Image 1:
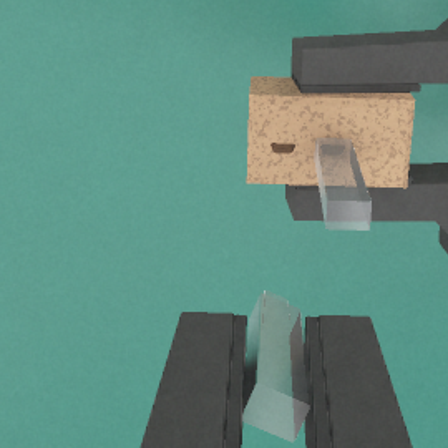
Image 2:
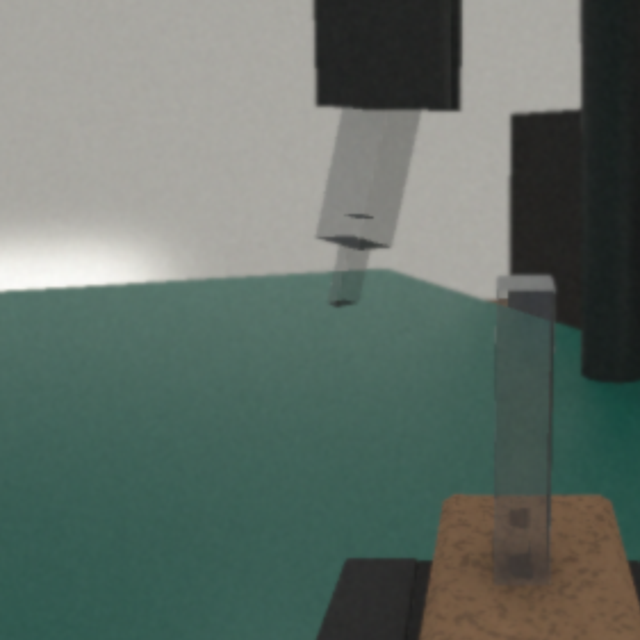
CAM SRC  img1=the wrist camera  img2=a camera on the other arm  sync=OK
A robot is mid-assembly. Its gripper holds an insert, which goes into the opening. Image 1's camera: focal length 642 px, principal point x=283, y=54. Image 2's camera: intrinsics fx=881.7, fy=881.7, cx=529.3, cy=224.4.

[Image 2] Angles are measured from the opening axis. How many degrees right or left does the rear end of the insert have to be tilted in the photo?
12° left.

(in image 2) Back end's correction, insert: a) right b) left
b

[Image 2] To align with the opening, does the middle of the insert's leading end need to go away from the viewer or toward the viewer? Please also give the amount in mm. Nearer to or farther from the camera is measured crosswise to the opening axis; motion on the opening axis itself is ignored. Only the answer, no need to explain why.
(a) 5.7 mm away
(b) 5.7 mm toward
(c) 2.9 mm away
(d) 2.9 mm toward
d

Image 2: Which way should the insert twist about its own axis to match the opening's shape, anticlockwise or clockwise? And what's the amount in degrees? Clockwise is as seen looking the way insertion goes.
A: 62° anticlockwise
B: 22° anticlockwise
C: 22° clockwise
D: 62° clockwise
B

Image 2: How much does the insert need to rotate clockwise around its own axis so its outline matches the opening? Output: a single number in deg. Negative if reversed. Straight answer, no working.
-22
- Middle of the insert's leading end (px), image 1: x=274, y=298
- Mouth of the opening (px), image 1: x=282, y=148
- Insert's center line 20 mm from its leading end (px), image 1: x=275, y=351
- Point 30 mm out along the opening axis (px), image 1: x=286, y=216
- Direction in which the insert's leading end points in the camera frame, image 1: [-0.02, -0.03, 1.00]
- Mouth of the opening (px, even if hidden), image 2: x=519, y=517
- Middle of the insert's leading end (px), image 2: x=341, y=303
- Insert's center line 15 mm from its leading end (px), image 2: x=369, y=171
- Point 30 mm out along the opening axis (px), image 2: x=523, y=257
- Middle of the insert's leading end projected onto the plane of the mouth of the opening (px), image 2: x=343, y=512
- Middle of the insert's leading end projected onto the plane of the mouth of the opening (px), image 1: x=274, y=231

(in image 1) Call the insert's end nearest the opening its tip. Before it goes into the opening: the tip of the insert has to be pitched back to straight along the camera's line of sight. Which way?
Toward the lens
